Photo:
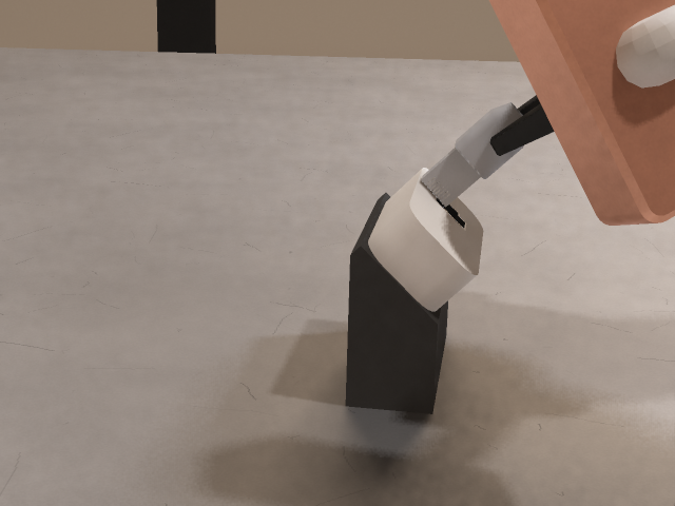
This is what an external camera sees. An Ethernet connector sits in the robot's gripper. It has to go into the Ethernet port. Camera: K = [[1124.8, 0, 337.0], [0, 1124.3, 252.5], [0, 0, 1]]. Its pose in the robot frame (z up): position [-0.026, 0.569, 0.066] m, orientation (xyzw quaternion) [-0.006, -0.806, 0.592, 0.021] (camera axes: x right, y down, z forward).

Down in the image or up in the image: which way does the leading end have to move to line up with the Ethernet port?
down
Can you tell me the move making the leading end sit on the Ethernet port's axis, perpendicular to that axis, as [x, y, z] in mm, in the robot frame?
[-6.3, 0.8, -6.0]
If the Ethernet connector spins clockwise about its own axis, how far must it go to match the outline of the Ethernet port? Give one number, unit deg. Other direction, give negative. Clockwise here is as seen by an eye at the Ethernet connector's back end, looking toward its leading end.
-1
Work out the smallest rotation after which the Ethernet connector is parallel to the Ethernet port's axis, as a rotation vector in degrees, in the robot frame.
[-2, 2, -2]
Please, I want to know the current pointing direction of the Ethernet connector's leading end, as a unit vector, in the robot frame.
[0.71, -0.08, -0.70]
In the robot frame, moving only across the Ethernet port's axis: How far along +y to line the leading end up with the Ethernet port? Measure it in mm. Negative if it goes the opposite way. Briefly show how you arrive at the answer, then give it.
Move down in the image ≈ 8.5 mm, along [-0.68, 0.27, -0.68]
Move farther from the camera ≈ 1.6 mm, along [-0.28, -0.95, -0.10]
y: 8.5 × 0.27 + 1.6 × -0.95 = 0.8 mm
Answer: 0.8
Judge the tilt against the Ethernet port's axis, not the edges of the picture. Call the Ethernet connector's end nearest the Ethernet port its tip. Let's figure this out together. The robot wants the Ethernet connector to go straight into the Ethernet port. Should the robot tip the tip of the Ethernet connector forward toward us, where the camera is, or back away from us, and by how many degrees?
Back away from us, 3 degrees.
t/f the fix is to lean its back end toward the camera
true
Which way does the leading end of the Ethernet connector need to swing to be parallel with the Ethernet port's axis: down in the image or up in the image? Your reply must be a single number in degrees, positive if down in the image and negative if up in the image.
1
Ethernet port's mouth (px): (451, 212)
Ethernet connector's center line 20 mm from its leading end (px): (481, 149)
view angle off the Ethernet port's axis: 77°
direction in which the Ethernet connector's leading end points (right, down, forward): [-0.73, 0.63, 0.26]
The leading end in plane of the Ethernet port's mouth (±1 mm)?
yes
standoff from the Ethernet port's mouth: 0.5 mm
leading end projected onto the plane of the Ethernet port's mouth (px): (432, 192)
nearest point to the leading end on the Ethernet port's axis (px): (452, 211)
